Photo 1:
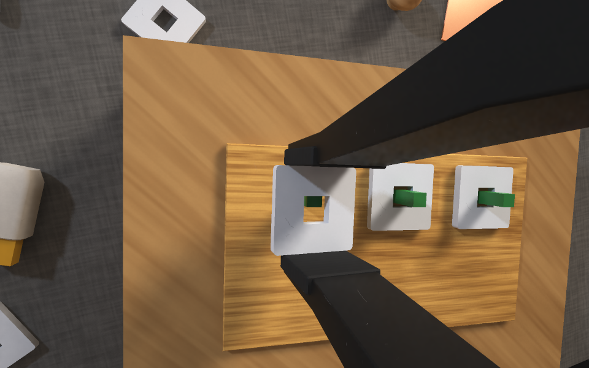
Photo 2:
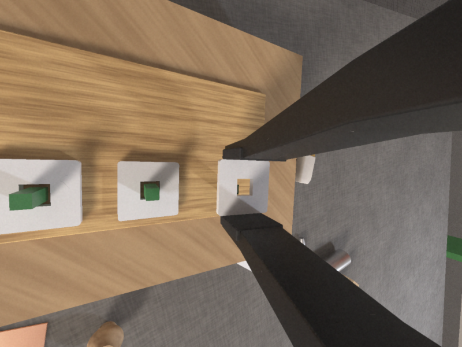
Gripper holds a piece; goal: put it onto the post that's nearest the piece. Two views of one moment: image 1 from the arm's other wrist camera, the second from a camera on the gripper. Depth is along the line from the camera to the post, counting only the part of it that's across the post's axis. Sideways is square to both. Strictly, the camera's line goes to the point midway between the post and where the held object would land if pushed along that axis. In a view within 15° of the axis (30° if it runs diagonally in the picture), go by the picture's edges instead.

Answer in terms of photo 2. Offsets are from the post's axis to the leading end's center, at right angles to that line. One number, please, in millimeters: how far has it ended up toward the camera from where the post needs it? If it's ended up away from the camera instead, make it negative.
-1 mm
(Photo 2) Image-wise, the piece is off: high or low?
High
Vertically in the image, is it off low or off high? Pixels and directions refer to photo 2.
High
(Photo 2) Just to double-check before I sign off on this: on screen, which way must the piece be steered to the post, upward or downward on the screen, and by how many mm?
Downward, 3 mm
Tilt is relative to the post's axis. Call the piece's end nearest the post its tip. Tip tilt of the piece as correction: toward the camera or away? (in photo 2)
As correction, the tip should be tilted 7° toward the camera.
